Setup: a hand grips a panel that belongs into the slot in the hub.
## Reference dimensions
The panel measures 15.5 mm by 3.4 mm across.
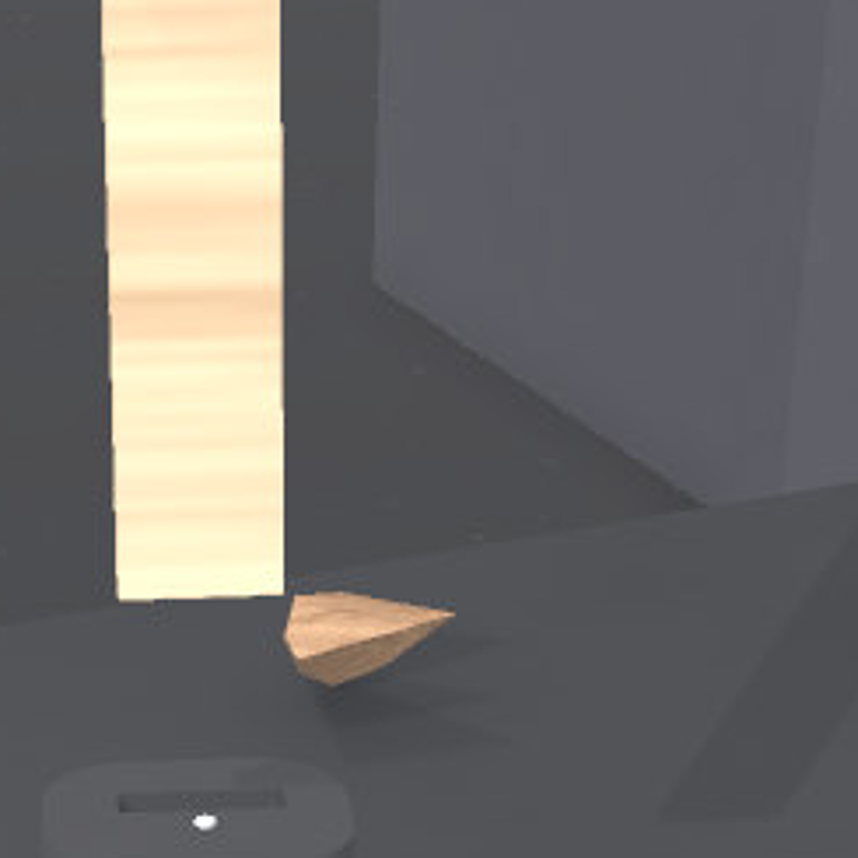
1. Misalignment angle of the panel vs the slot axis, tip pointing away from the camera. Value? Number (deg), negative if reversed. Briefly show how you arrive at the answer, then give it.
If it were straight, the panel would be seen about 67° from end-on
It's seen about 75° from end-on
Its top leans 75 - 67 = 8° away from the camera, so its tip points towards the camera
Answer: -8

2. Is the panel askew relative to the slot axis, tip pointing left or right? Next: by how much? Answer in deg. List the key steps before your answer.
Tip at [200, 593]
50 mm back along its center line: [190, 42]
If it were straight, that would be at [199, 56]
The difference has a component of 8.8 px left
At about 11.45 px/mm, that's 8.8 / 11.45 = 0.8 mm
Its top leans asin(0.8 / 50) = 1° that way, so its tip points right
Answer: Right, 1°

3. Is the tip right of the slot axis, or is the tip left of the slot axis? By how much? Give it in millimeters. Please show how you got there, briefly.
Tip at [200, 593], slot at [201, 800]
Gap along the axis ≈ 21.4 mm
Pushed straight in, it lands at [200, 797]
Its miss has a component of 0.9 px left
Scale that way ≈ 10.24 px/mm
Offset = 0.9 / 10.24 = 0.1 mm
Answer: Left, 0.1 mm

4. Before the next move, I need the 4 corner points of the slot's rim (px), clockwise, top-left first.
[116, 794], [282, 788], [286, 807], [118, 813]

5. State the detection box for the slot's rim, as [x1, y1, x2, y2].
[116, 788, 286, 813]

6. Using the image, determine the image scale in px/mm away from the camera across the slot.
4.6

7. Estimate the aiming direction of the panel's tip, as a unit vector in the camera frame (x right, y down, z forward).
[0.01, 0.92, 0.40]

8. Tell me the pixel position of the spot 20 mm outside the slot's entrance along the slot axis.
[201, 610]

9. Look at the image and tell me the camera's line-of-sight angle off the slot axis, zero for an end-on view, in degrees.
63°
